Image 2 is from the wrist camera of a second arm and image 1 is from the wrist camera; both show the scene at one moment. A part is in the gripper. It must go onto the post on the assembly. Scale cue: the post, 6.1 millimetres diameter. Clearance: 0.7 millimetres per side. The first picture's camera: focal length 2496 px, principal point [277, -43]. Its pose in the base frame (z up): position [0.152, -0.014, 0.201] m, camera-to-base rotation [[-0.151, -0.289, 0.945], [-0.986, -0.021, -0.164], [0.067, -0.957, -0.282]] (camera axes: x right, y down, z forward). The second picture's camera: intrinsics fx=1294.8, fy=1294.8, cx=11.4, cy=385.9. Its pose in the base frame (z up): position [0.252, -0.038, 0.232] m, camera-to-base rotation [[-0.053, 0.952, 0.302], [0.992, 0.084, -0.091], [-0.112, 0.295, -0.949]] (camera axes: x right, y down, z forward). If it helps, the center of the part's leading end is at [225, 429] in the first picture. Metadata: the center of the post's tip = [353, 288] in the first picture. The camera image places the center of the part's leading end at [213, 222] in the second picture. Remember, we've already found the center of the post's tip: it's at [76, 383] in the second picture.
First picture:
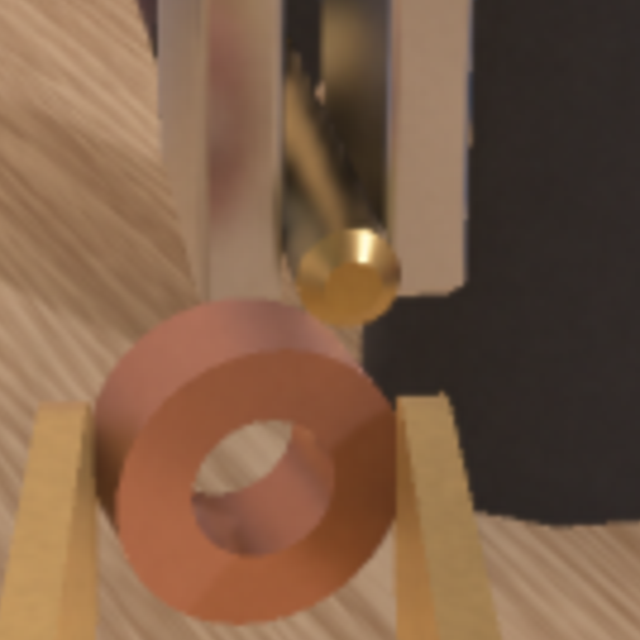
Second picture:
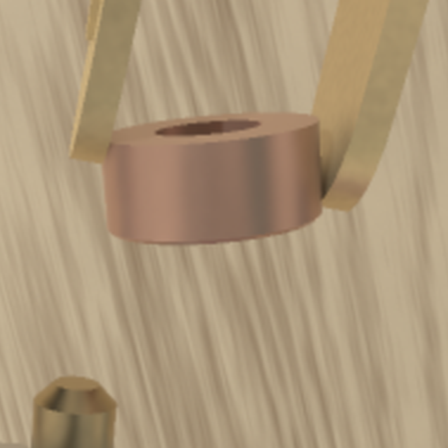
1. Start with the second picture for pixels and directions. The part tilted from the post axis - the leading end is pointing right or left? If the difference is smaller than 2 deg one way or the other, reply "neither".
right

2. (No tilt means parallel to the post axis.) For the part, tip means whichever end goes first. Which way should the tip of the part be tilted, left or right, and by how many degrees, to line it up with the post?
Left, 9 degrees

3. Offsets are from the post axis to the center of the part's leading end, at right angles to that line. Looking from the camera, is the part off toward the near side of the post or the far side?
Far side

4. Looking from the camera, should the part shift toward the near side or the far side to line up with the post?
Near side

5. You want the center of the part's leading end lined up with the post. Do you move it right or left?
left

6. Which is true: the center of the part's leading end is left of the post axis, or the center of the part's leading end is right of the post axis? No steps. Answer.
right
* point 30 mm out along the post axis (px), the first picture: [471, 561]
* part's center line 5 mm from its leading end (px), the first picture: [254, 473]
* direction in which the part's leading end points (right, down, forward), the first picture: [-0.30, -0.27, 0.91]
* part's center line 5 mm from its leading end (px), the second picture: [209, 151]
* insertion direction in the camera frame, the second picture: [-0.05, 0.95, 0.30]
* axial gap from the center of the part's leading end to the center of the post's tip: 11.9 mm
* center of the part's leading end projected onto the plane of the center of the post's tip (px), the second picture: [197, 382]
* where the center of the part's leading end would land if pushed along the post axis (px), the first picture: [198, 331]

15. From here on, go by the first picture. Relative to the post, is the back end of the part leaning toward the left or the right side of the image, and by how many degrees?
Toward the right side, 9 degrees

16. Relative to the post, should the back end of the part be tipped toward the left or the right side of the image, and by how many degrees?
Toward the left side, 9 degrees
